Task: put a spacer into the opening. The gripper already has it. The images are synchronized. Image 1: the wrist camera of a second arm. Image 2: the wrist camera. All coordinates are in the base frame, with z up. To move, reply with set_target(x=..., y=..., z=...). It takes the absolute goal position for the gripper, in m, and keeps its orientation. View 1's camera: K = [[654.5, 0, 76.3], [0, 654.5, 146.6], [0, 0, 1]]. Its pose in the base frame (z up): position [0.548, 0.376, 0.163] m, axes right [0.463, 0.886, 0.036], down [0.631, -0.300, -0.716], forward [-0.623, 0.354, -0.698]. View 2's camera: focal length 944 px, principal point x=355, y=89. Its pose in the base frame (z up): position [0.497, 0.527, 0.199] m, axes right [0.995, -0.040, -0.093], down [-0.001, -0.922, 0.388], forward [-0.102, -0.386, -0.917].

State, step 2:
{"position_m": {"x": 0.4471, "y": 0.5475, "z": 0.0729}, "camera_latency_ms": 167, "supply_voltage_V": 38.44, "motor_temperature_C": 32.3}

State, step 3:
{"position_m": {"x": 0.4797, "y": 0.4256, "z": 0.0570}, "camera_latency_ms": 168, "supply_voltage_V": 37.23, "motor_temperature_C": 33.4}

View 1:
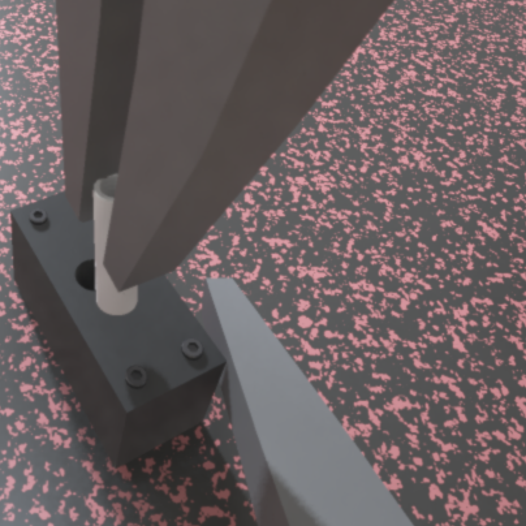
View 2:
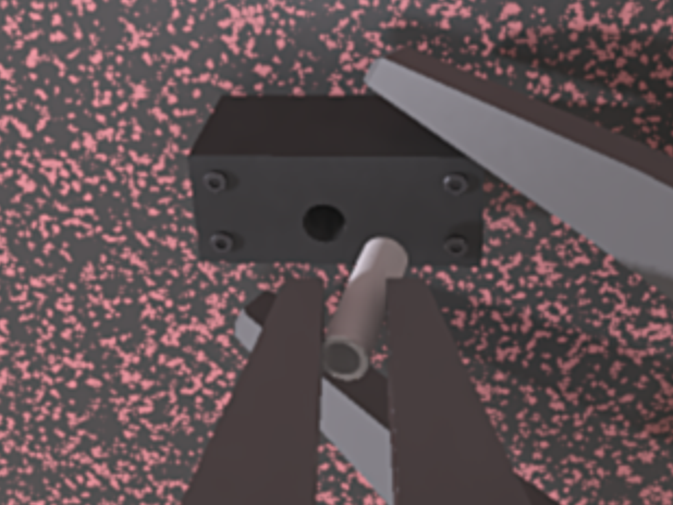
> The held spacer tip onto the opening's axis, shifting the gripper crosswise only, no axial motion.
set_target(x=0.4666, y=0.4277, z=0.0570)
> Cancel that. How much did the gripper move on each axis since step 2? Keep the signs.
{"x": 0.0326, "y": -0.1219, "z": -0.0159}
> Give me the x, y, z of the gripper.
{"x": 0.4797, "y": 0.4256, "z": 0.0570}
